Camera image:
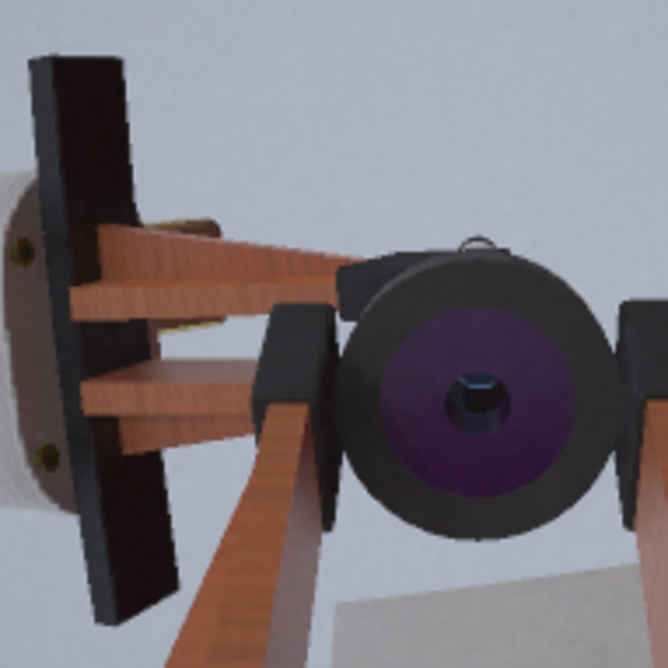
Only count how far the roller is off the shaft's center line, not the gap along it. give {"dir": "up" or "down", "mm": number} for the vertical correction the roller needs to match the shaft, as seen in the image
{"dir": "up", "mm": 2.6}
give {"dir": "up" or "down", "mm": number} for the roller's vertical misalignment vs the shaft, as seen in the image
{"dir": "down", "mm": 2.6}
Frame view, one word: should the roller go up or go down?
up
